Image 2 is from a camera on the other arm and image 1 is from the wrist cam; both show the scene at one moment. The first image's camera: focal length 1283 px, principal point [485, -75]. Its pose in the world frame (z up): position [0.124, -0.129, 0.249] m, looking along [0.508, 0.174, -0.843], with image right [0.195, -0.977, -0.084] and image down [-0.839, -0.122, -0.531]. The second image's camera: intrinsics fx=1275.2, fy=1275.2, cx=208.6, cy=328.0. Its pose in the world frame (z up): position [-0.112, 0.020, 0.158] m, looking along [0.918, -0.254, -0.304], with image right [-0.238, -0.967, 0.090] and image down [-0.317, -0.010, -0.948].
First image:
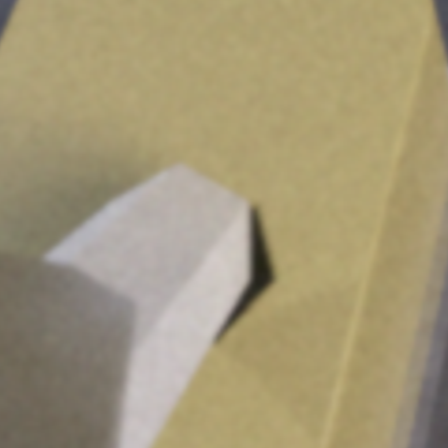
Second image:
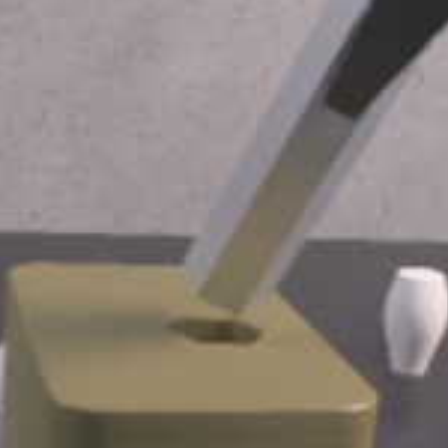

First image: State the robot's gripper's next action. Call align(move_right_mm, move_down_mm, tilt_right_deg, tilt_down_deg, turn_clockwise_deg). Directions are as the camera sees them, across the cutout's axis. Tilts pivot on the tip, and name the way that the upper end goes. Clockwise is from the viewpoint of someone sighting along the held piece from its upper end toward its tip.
align(-0.8, -0.5, -5, -33, -20)
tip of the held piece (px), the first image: [179, 241]
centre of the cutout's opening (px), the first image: [198, 264]
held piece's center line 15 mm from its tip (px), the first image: [154, 271]
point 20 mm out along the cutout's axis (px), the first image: [158, 219]
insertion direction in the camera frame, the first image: [0.08, 0.53, 0.84]
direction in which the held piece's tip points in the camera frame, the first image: [-0.02, -0.01, 1.00]
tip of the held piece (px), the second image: [225, 281]
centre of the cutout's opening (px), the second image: [216, 329]
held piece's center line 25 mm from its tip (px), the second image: [268, 208]
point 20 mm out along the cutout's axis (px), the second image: [224, 249]
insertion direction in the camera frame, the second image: [-0.09, 0.95, 0.30]
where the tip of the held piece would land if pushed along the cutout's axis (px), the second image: [220, 329]
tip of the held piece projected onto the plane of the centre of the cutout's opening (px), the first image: [203, 267]

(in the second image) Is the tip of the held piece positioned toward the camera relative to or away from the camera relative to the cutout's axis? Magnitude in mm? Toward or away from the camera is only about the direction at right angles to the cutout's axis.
toward, 0.1 mm
